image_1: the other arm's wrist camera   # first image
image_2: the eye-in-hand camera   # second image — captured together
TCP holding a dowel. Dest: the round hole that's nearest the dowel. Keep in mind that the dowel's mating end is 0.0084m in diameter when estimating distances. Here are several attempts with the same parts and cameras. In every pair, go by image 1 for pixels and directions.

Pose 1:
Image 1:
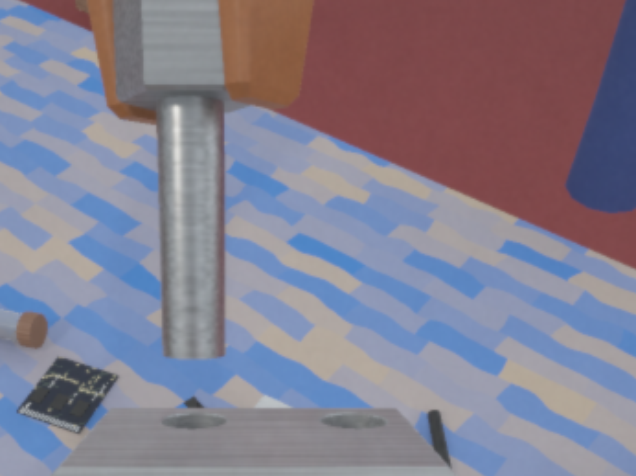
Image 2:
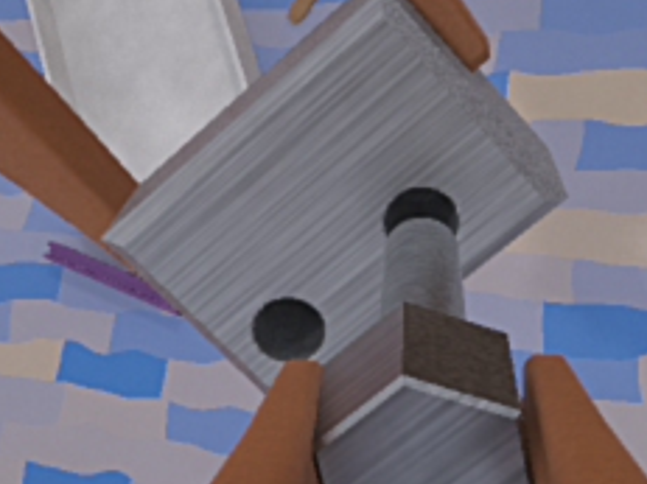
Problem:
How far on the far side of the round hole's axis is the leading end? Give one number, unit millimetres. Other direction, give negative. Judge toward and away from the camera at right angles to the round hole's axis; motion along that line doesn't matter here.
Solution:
0.0
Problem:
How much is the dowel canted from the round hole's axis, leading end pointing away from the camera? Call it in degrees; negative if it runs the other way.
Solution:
0
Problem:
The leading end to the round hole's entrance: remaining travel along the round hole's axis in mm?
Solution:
9.0 mm

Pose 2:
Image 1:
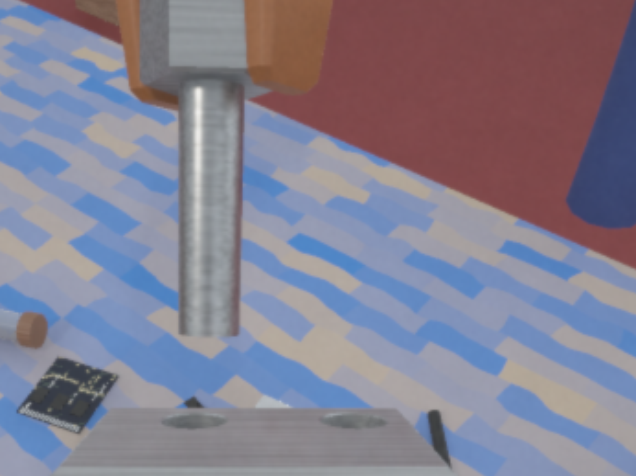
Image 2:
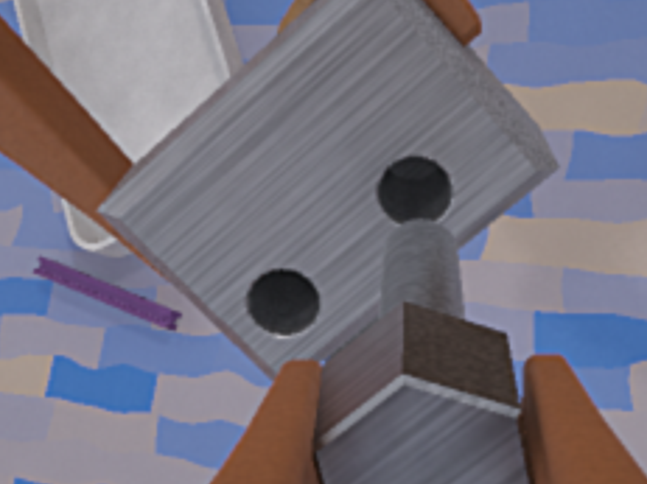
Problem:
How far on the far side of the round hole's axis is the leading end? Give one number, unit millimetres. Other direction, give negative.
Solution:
2.8
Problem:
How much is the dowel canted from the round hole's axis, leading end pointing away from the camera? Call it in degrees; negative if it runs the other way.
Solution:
-1
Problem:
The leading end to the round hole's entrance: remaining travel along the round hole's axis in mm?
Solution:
11.4 mm
